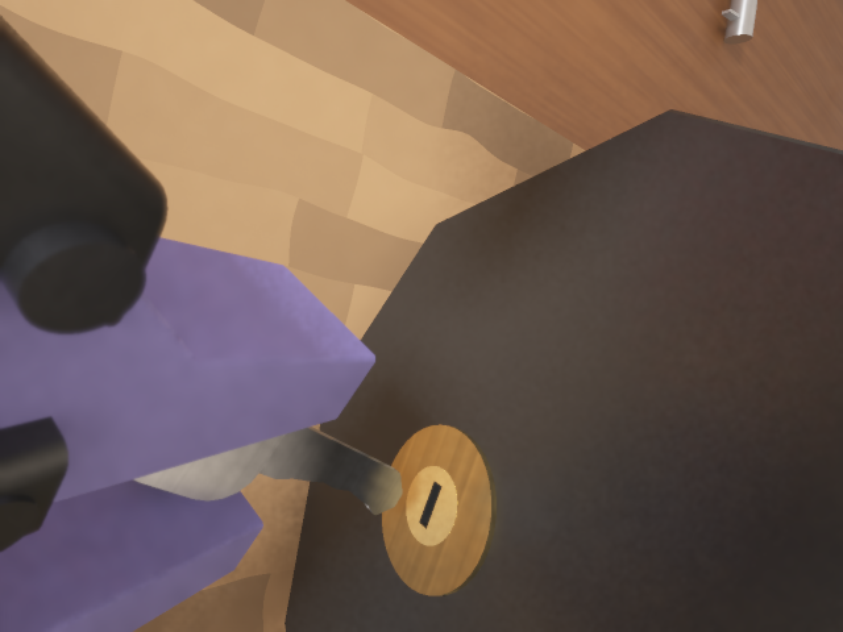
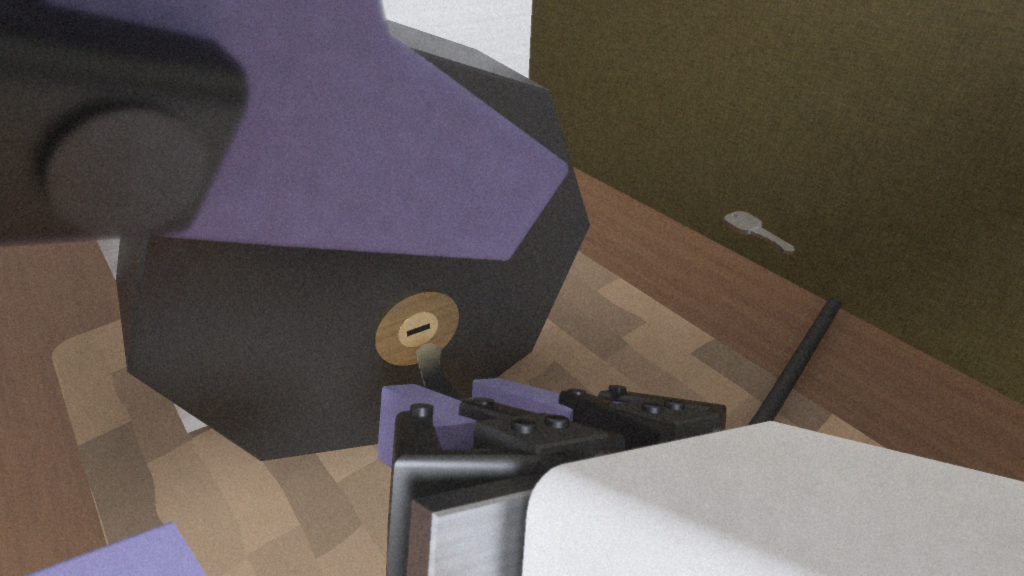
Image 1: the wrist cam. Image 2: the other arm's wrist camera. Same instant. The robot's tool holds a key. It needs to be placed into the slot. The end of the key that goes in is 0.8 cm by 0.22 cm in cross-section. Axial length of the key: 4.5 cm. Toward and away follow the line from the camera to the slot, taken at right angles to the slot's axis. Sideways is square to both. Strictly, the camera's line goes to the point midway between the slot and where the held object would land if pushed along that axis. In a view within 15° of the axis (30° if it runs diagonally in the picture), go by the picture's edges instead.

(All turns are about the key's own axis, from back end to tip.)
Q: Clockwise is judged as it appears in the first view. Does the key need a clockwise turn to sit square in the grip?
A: yes
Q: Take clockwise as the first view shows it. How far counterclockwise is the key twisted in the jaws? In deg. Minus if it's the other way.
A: 23
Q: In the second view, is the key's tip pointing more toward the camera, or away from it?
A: away
